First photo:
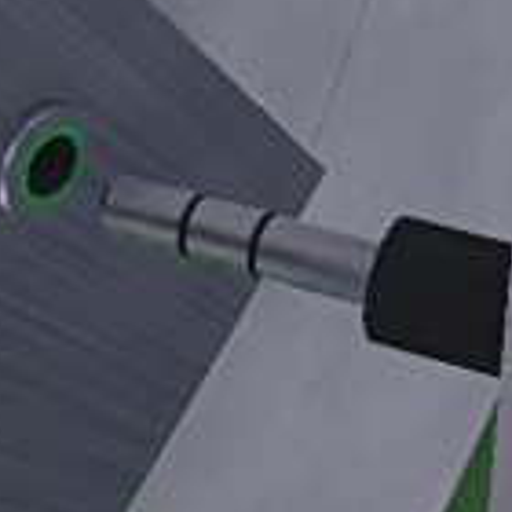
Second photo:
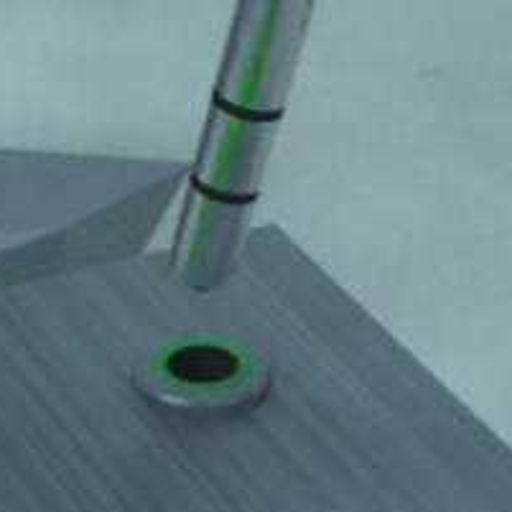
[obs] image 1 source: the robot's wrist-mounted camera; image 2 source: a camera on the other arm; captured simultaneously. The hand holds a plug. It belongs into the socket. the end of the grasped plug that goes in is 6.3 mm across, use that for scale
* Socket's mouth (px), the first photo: [52, 166]
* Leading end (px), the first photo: [111, 203]
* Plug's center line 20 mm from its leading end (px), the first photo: [294, 253]
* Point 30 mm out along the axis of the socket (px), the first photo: [285, 288]
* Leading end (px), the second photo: [197, 278]
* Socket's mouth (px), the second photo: [202, 364]
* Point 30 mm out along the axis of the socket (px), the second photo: [214, 44]
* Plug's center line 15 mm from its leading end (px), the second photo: [242, 121]
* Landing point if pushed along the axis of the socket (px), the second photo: [194, 363]
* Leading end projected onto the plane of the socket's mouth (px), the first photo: [46, 169]
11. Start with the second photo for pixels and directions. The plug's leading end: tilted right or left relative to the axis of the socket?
Left
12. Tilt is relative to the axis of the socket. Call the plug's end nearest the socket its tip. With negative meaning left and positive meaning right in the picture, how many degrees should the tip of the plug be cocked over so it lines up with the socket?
13°
